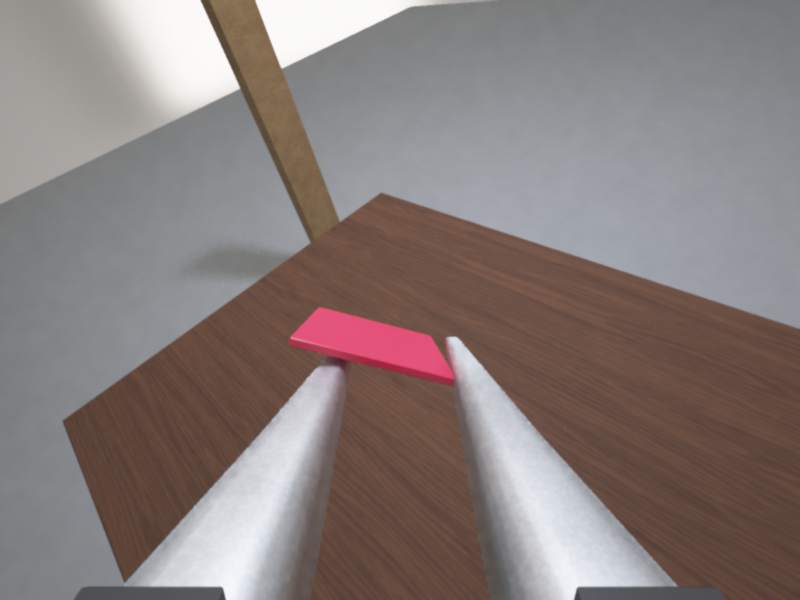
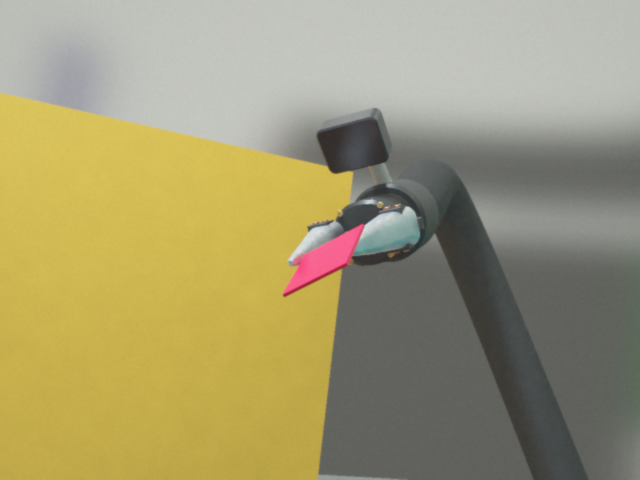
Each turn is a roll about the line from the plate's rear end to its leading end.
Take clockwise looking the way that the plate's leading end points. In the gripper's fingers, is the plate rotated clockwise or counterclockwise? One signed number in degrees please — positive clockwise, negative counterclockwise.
15.3
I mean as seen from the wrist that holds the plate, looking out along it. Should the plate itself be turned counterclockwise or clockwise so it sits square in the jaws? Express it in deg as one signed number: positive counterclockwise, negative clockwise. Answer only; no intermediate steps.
15.3
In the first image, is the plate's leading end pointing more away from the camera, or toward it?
away
